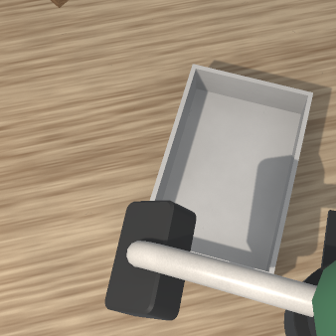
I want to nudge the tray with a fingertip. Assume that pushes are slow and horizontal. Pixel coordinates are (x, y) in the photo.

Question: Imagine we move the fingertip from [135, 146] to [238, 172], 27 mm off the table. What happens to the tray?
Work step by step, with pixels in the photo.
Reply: In the photo, it goes mostly right.
The center of mass is at [228, 173]. Projected to the push's height, it's at [229, 169].
The push's line passes through the center of mass.
Pushing right, through the center of mass, slides it with almost no turn.
Answer: It slides along with almost no turn.
